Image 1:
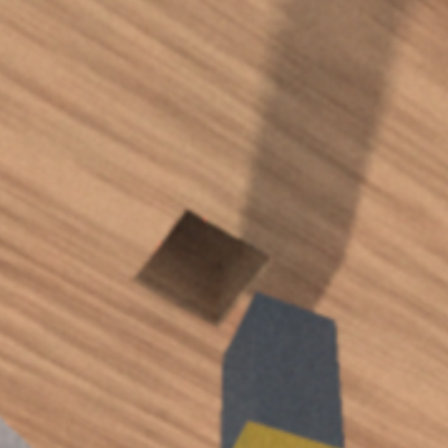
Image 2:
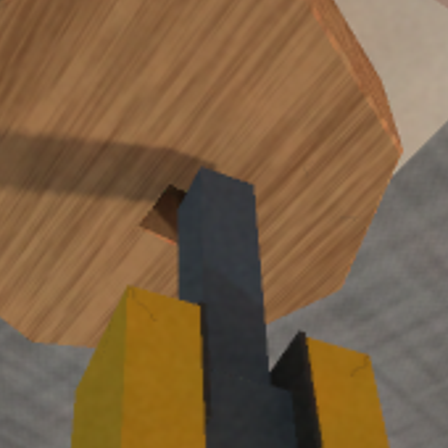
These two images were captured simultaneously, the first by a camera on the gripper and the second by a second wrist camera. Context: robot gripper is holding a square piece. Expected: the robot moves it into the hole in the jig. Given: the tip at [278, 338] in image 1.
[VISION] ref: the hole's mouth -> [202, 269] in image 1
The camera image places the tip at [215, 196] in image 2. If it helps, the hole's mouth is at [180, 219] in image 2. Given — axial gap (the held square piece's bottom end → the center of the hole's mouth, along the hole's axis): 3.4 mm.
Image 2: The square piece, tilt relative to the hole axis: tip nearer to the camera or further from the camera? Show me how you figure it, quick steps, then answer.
Tip at [215, 196]
30 mm back along its center line: [222, 370]
If it were straight, that would be at [231, 375]
The difference has a component of 5.2 px nearer to the camera
At about 5.73 px/mm, that's 5.2 / 5.73 = 0.9 mm
Its tail end leans asin(0.9 / 30) = 2° that way, so its tip points further from the camera
Answer: Further
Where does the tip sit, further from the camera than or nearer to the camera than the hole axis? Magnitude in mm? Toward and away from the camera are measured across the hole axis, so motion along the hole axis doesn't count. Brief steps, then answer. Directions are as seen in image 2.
Image 2: tip at [215, 196], hole at [180, 219]
Image 1: tip at [278, 338], hole at [202, 269]
Let g be the gap along the axis, d the offset away from image 2's camera, and s the offset to the right in image 2
s ≈ 5.0 mm
In image 2 it looks -2.7 mm out along the axis: 0.66 g + 0.75 d - 0.02 s = -2.7
In image 1 it looks 7.1 mm across the axis (right is positive): -0.99 d + 0.15 s = 7.1
Solving: g = 3.3 mm, d = -6.4 mm
Answer: 6.4 mm nearer
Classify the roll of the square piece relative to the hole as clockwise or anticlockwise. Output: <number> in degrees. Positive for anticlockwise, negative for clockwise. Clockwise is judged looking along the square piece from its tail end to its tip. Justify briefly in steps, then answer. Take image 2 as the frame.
Across its tip, its midline runs from [189, 188] to [241, 205]
Matched to the hole, that would run from [191, 184] to [239, 209]
So it's rolled about 11° anticlockwise
Answer: 11
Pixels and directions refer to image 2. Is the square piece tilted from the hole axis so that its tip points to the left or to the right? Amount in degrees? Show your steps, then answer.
Tip at [215, 196]
30 mm back along its center line: [222, 370]
If it were straight, that would be at [231, 375]
The difference has a component of 9.6 px to the left
At about 9.15 px/mm, that's 9.6 / 9.15 = 1.0 mm
Its tail end leans asin(1.0 / 30) = 2° that way, so its tip points to the right
Answer: 2° right
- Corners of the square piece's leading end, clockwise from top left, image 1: [255, 290], [336, 319], [299, 383], [222, 356]
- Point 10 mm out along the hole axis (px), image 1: [195, 343]
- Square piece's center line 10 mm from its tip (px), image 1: [280, 412]
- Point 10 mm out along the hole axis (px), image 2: [182, 270]
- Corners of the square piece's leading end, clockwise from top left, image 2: [200, 166], [254, 184], [229, 225], [178, 209]
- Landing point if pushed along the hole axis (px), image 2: [214, 180]
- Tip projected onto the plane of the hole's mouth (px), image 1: [279, 314]
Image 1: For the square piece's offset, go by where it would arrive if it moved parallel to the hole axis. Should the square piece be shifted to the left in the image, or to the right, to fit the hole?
It should be shifted to the left.
